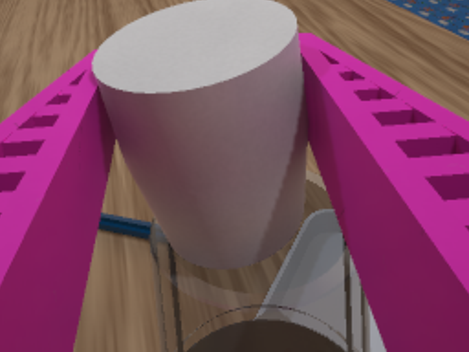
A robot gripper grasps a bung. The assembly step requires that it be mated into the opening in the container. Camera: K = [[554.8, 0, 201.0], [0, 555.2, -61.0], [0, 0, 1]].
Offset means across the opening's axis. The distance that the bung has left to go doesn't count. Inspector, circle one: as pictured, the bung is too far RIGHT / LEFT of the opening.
Left
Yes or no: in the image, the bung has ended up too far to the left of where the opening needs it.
Yes
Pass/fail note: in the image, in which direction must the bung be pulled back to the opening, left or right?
Right
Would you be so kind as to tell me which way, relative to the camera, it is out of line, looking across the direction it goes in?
Toward the camera
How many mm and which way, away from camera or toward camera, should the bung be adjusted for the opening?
1.4 mm away from the camera.
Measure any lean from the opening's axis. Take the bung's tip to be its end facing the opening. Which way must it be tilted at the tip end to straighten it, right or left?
left
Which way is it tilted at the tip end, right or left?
right
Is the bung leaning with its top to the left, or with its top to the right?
Top to the left
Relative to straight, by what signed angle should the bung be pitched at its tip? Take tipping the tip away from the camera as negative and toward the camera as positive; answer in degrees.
+5°
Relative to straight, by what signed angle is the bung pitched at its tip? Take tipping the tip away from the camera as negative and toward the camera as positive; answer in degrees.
-5°
